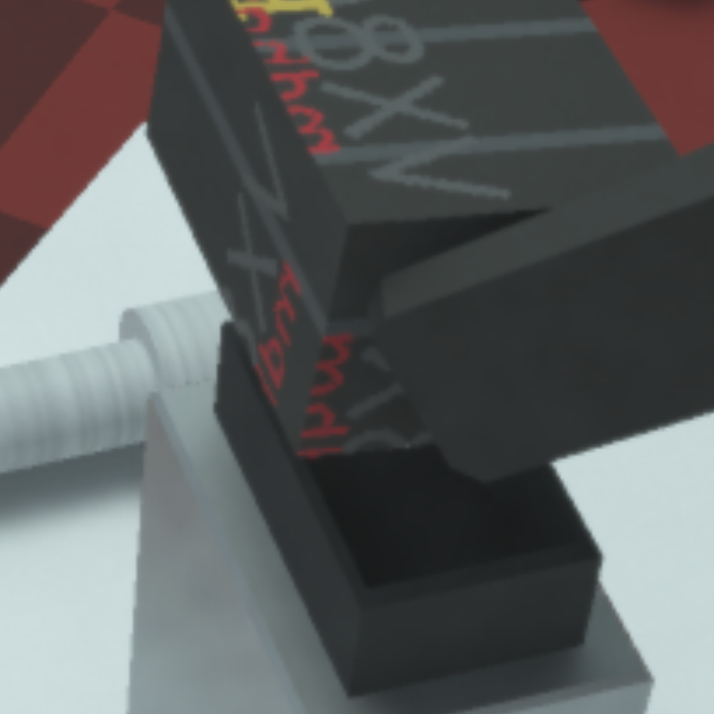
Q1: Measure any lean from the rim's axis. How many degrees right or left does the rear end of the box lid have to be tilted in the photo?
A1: 4.0° left.

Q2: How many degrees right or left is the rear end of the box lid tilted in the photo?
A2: 4.0° right.

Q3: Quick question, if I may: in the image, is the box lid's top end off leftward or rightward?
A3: It is off 4.0° rightward.

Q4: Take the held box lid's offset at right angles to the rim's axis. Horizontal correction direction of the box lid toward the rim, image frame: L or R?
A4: R

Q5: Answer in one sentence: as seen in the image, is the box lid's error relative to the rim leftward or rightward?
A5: Its error is leftward.

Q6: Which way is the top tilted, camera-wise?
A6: Away from the camera.

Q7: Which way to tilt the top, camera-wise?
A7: Toward the camera.

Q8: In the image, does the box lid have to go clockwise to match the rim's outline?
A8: No.

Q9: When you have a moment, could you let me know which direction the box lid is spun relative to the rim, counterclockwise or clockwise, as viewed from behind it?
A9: Clockwise

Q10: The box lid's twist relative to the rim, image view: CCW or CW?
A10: CW

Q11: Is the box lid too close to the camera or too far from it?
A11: Too close

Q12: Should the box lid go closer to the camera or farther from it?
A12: Farther

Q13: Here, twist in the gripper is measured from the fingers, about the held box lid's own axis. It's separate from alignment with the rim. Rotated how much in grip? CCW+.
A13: +12.6°

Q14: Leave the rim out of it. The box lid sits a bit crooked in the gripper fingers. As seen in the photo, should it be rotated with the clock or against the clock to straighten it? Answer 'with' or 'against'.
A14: with

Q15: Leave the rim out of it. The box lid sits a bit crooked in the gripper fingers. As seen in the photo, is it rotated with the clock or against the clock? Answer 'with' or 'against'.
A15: against
